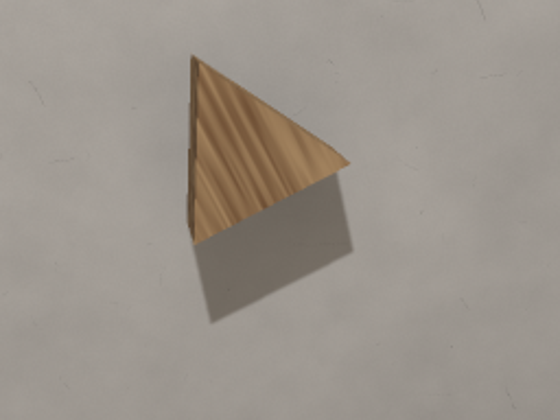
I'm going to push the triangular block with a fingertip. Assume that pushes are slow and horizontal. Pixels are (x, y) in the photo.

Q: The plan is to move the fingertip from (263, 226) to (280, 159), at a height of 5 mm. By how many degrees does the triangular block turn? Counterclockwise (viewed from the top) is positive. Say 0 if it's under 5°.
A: 16

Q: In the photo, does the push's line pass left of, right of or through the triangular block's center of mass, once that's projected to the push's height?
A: Right of it

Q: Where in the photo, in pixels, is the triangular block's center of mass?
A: (242, 150)
